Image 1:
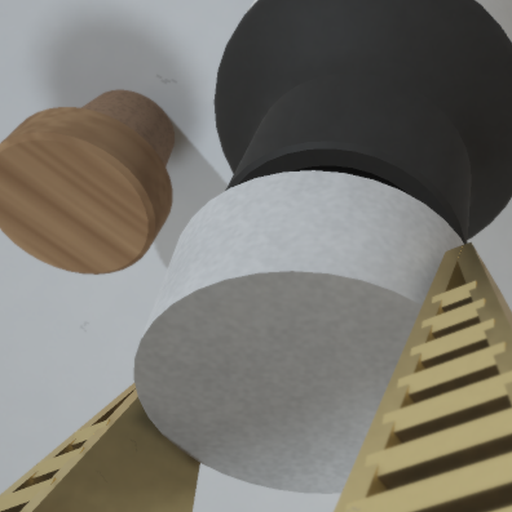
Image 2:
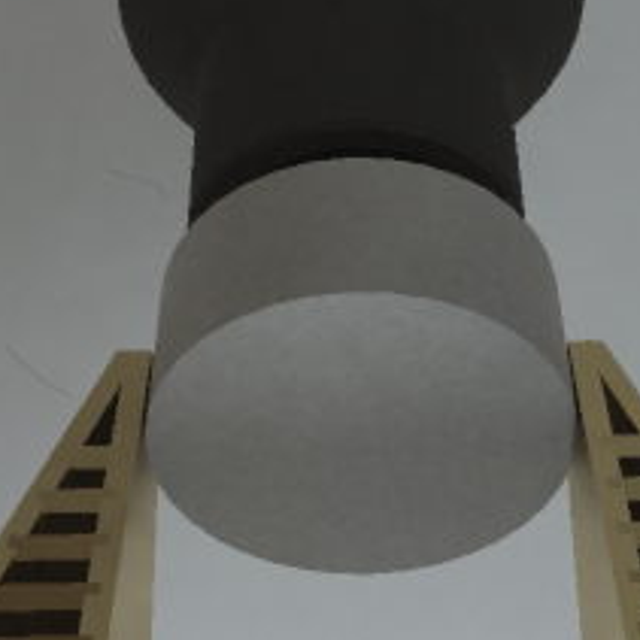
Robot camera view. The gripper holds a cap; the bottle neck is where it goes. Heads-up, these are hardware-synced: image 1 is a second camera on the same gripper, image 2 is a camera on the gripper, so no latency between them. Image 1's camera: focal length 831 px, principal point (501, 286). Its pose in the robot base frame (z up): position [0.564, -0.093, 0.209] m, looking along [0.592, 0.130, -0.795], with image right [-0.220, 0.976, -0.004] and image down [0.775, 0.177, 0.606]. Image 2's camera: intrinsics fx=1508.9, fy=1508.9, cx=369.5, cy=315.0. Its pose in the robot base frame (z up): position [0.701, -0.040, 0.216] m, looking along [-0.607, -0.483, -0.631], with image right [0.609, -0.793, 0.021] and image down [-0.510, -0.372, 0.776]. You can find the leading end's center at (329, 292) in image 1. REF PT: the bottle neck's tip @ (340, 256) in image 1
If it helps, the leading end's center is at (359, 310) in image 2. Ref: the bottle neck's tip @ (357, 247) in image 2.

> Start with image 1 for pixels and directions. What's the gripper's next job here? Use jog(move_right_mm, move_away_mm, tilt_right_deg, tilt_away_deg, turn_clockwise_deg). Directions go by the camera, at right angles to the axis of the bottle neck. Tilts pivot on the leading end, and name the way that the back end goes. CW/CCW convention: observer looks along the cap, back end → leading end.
jog(0.1, -0.1, -4, -4, 0)
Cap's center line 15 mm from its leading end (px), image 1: (313, 397)
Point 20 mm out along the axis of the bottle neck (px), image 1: (308, 373)
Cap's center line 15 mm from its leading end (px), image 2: (361, 447)
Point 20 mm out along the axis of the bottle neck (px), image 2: (361, 437)
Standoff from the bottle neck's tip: 7.0 mm
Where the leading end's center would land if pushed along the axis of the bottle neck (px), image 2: (358, 247)
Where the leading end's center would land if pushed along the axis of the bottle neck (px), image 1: (339, 256)
